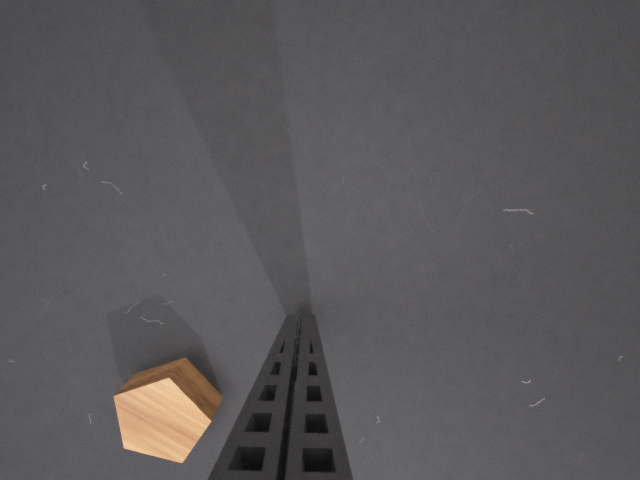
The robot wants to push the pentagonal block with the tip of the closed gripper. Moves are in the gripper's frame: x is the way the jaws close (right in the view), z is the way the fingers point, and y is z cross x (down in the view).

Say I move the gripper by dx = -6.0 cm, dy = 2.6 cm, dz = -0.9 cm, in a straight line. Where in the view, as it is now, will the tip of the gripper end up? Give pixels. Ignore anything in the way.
(157, 385)

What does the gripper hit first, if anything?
The pentagonal block
